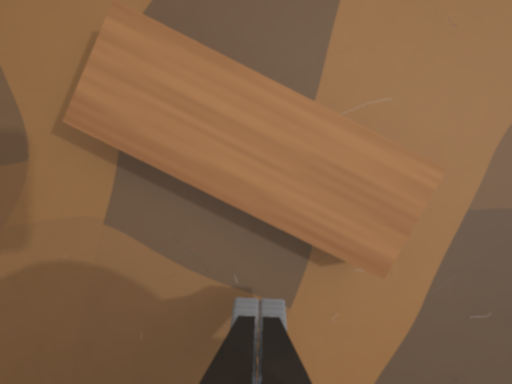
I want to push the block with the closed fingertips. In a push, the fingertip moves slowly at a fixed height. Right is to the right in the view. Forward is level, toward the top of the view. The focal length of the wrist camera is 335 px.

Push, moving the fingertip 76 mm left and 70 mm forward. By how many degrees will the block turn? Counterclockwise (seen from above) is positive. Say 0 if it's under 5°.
0
